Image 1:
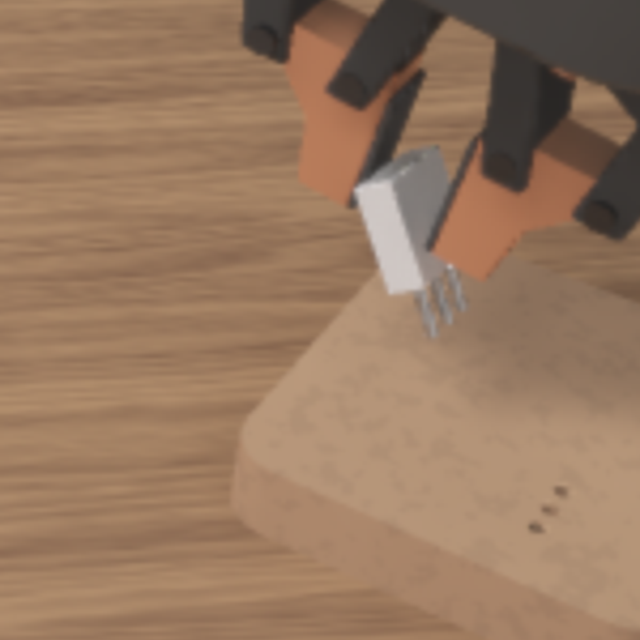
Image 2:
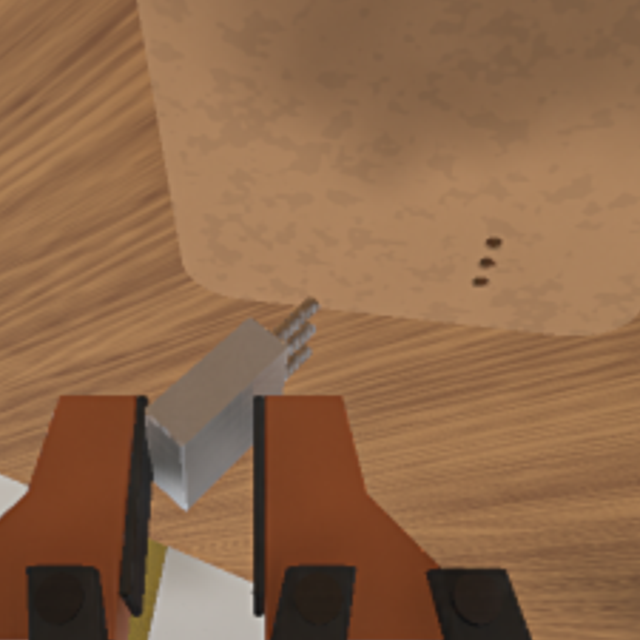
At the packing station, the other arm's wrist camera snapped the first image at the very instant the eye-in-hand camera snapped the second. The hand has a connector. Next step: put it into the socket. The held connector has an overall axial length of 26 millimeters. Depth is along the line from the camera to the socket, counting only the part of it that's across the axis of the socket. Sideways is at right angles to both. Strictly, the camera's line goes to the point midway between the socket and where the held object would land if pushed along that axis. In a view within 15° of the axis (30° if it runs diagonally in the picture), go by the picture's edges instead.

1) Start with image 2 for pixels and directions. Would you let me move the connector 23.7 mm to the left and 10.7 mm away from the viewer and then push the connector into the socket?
No. That move goes the wrong way. Tilt the connector's tail end 32 deg to the right and 11 deg away from the viewer, pivoting on its tip. Shift the connector 23.7 mm to the right and 10.7 mm away from the viewer. Then push it straight in.
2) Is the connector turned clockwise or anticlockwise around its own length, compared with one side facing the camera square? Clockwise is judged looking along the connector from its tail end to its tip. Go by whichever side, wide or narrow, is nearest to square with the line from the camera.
anticlockwise
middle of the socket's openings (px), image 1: (550, 508)
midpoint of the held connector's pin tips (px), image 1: (447, 322)
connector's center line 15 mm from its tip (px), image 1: (418, 232)
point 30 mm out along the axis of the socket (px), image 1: (599, 356)
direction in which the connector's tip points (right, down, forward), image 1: [0.37, 0.90, 0.24]
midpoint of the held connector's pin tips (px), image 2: (310, 326)
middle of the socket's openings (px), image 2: (487, 263)
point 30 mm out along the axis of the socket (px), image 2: (492, 457)
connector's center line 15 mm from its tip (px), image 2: (231, 401)
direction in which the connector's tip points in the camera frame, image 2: [0.66, -0.53, 0.53]
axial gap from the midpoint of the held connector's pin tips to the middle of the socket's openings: 19.1 mm
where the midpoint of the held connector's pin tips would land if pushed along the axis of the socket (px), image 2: (324, 211)
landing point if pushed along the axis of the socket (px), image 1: (424, 416)
